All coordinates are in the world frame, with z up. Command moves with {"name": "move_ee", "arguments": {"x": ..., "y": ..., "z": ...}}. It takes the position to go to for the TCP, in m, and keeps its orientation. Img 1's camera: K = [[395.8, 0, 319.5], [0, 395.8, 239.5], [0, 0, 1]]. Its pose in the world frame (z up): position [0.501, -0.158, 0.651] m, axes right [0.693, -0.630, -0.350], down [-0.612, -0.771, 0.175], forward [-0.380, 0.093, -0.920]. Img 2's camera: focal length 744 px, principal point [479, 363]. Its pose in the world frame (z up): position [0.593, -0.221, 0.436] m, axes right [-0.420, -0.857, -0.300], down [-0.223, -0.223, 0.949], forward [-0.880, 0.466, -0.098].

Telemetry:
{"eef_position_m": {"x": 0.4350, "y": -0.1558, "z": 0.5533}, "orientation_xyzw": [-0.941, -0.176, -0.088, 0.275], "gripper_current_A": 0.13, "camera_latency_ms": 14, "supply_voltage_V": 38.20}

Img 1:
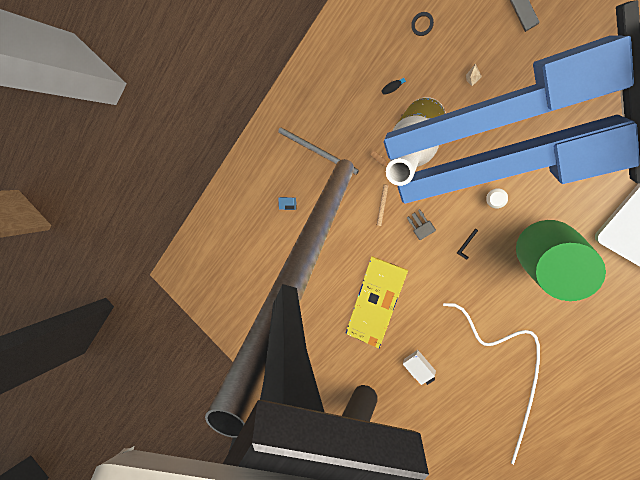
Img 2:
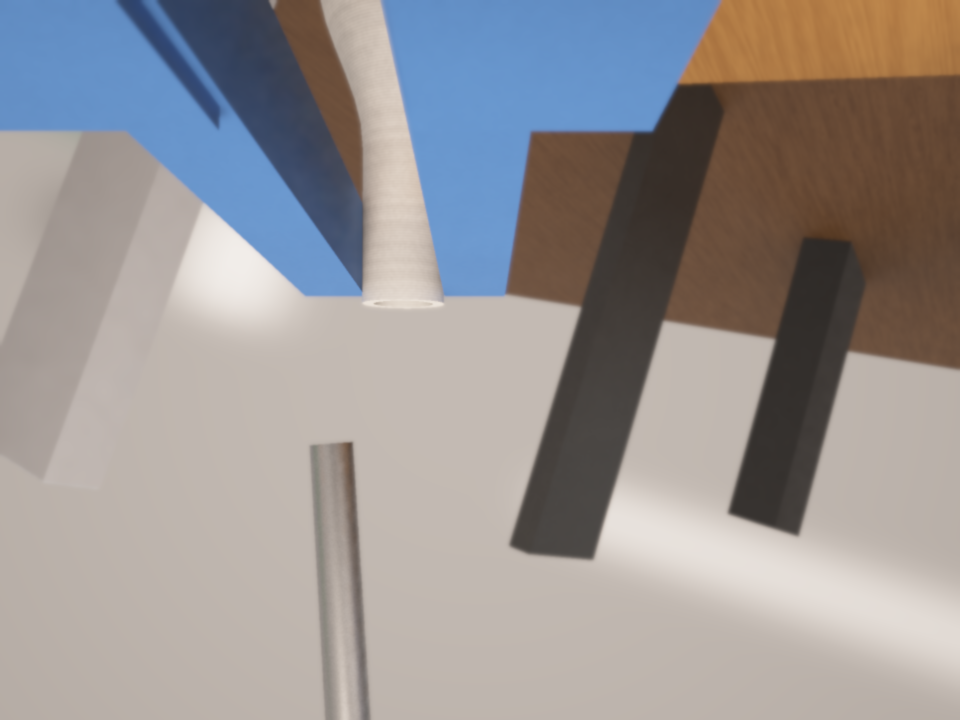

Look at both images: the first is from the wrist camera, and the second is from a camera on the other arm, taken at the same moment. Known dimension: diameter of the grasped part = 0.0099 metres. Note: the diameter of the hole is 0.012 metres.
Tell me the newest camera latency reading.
14 ms
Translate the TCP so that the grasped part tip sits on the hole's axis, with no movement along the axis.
{"name": "move_ee", "arguments": {"x": 0.4450, "y": -0.1806, "z": 0.5492}}
